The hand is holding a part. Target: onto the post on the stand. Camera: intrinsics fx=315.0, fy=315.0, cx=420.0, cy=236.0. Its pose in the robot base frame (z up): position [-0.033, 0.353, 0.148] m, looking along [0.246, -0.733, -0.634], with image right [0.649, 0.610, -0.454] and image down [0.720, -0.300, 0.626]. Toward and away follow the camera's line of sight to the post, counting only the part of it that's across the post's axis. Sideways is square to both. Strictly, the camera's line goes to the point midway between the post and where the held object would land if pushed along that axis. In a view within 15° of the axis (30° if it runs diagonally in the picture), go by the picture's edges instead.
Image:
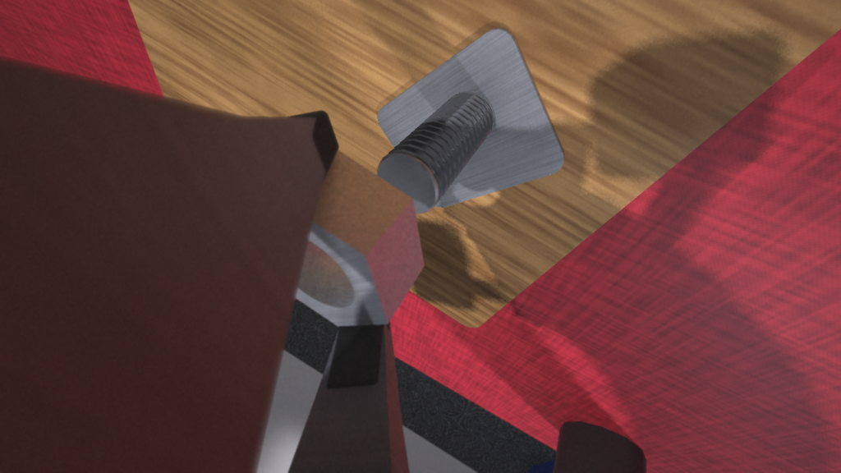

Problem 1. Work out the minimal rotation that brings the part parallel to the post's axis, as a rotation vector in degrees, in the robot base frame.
[2, 0, 0]
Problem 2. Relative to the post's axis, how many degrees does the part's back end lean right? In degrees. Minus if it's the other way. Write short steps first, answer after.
Leading end at (358, 221)
20 mm back along its center line: (311, 271)
If it were straight, that would be at (309, 271)
The difference has a component of 0.8 px right
At about 4.26 px/mm, that's 0.8 / 4.26 = 0.2 mm
Its back end leans asin(0.2 / 20) = 1° that way, so its leading end points left
Answer: 1
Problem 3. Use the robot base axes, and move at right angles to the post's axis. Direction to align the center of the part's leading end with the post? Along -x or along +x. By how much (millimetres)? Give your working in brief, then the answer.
Move right ≈ 3.1 mm, along [0.99, 0.12, 0.00]
Move farther from the camera ≈ 0.7 mm, along [0.12, -0.99, 0.00]
x: 3.1 × 0.99 + 0.7 × 0.12 = 3.2 mm
Answer: +x, 3.2 mm
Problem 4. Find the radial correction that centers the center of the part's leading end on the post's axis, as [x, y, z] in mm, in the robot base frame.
[3.1, -0.3, 0.0]
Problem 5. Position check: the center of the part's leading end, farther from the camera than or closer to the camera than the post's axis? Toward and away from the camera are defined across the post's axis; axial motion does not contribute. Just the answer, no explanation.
Closer
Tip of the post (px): (405, 186)
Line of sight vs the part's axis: 54°
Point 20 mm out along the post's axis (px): (372, 222)
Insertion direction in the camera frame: [0.45, -0.63, 0.63]
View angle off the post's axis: 45°
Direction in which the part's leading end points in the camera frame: [0.43, -0.62, 0.65]
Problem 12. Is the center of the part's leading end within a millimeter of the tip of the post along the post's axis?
No
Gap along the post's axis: 23.3 mm
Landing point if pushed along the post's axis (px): (399, 178)
